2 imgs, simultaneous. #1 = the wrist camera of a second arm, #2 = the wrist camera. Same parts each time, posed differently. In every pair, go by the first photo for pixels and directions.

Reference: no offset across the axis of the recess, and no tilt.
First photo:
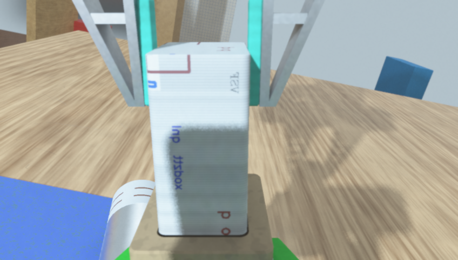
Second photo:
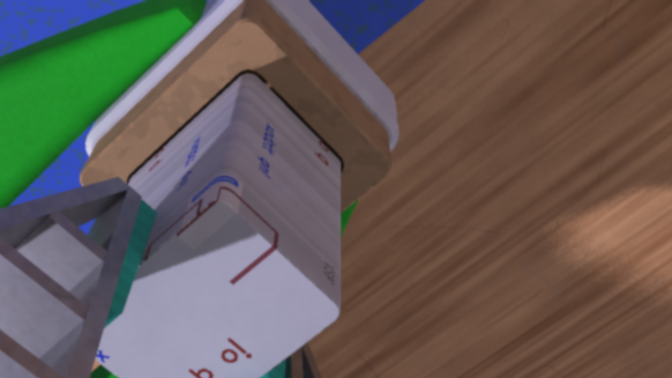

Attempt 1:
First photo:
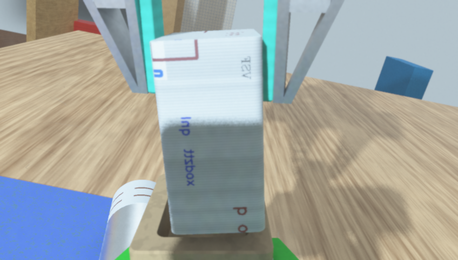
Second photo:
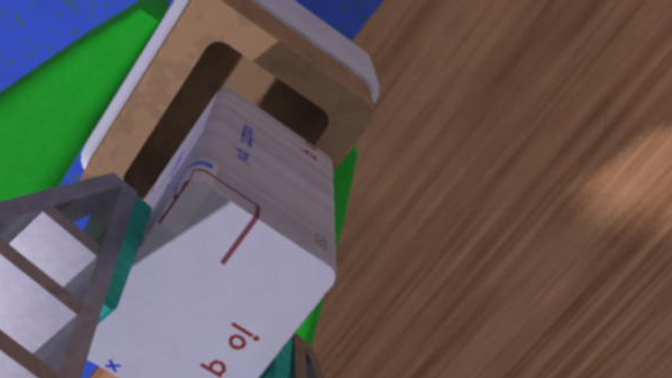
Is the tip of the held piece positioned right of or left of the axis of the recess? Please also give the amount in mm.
3 mm right
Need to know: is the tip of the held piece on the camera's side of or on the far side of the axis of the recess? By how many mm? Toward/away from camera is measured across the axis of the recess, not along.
4 mm to the camera's side
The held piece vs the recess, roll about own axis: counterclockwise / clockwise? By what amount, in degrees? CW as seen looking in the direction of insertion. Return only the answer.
1° clockwise
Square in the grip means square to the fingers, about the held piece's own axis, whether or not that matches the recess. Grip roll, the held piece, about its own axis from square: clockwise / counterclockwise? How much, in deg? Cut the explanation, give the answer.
11° counterclockwise
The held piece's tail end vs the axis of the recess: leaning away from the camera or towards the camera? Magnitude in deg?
0°
